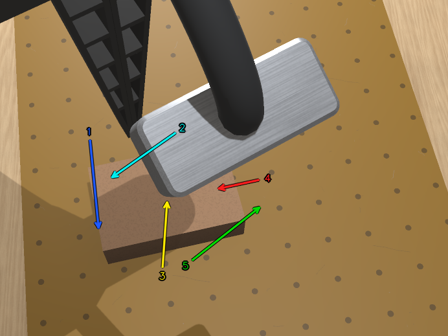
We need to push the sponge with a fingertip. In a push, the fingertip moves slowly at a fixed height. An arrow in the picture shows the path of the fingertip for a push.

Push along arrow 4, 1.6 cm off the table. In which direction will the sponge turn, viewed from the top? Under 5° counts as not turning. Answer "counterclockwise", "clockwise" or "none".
none
